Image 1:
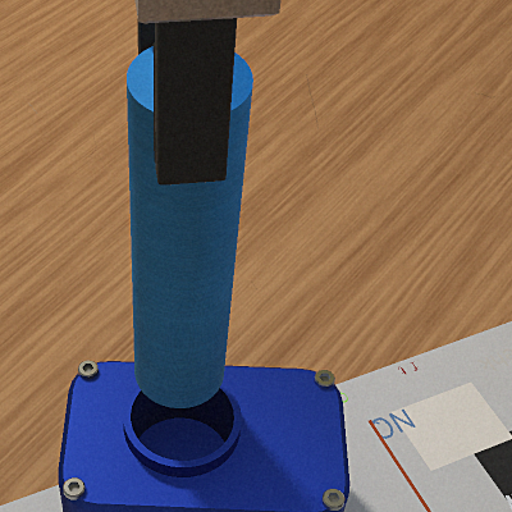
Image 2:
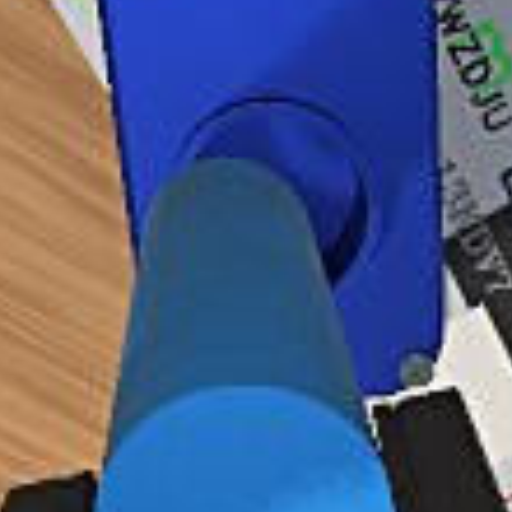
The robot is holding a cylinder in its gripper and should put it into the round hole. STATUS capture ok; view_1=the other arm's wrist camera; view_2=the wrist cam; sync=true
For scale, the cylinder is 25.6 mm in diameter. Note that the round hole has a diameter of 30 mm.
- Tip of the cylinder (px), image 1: (179, 370)
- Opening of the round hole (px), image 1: (182, 415)
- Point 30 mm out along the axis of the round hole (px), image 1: (184, 353)
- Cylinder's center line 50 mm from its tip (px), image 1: (183, 253)
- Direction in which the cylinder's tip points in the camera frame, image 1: [-0.01, 0.62, 0.79]
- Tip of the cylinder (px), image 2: (228, 243)
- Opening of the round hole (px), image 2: (274, 214)
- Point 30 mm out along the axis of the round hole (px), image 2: (280, 261)
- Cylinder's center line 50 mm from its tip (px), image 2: (235, 342)
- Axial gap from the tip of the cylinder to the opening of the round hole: 11.9 mm
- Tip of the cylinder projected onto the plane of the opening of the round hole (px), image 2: (228, 226)
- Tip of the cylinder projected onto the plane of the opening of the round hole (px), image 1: (178, 394)
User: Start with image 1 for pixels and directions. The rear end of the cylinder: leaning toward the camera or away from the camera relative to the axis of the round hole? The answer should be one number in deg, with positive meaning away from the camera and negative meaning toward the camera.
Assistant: -1.0
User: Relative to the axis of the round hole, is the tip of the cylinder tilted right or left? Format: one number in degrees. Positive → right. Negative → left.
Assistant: -0.2
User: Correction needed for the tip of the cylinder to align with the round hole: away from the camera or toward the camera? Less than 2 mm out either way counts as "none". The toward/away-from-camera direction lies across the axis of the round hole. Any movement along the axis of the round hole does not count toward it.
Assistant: Toward
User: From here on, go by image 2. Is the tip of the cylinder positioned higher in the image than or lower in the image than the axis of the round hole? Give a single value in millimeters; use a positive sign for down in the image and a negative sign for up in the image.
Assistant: 1.7
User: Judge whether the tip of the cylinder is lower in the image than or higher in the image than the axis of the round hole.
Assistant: Lower
